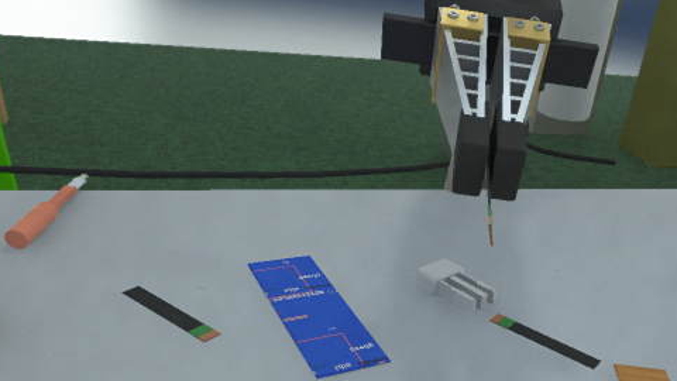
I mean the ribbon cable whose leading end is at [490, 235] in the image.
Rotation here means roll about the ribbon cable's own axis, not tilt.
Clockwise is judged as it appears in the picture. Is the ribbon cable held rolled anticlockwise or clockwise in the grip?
Anticlockwise
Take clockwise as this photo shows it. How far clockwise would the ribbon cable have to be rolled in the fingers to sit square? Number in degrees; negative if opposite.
15.6
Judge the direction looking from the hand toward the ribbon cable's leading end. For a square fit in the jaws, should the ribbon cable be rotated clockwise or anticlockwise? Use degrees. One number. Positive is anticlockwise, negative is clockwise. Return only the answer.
15.6
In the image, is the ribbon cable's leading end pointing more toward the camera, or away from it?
Toward
